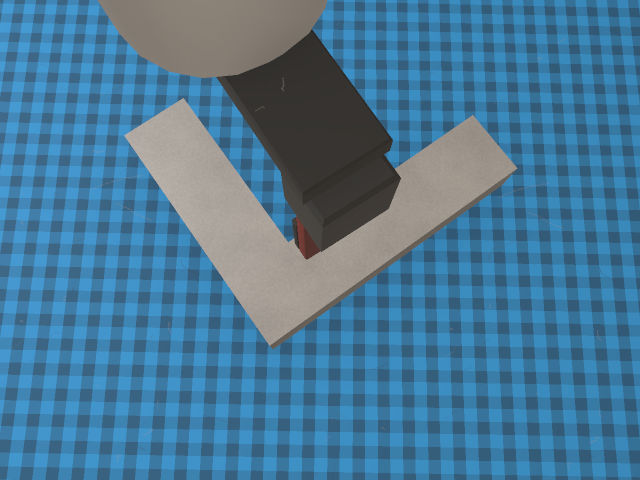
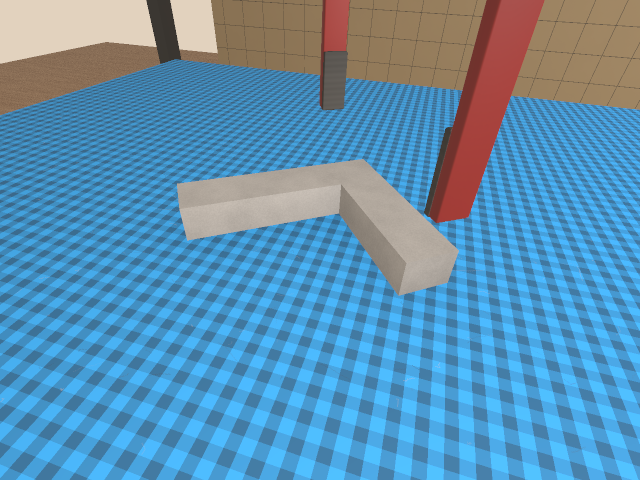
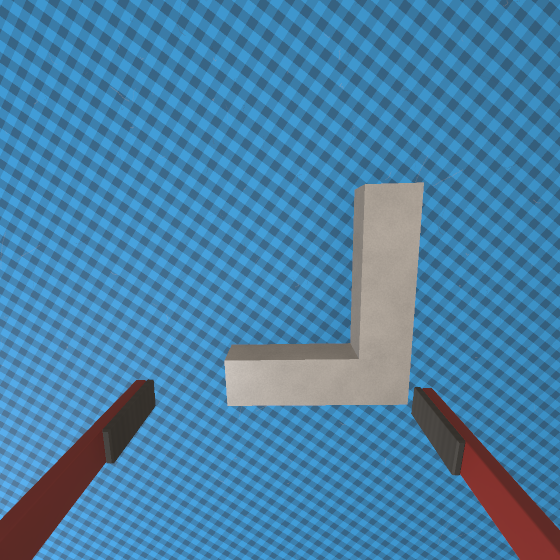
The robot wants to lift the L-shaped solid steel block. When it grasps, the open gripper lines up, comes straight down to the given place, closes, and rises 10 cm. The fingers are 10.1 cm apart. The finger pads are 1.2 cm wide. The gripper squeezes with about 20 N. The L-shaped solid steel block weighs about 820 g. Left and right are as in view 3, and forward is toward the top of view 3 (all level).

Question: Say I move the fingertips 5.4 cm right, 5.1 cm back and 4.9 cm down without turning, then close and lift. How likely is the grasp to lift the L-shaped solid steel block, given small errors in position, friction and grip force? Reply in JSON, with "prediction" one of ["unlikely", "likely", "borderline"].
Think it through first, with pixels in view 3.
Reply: Open fingertips: (288, 421) and (457, 426)
Their height above the table: 1.1 cm
Way in: clear.
Between the pads: nothing. They close 1.2 cm to the side of it.
Answer: {"prediction": "unlikely"}

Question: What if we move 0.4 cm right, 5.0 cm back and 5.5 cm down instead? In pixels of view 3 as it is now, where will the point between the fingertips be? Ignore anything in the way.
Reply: (289, 414)

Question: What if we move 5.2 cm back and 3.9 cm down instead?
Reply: (283, 435)

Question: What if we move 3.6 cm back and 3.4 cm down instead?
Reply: (283, 417)

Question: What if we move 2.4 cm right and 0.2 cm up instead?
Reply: (345, 399)
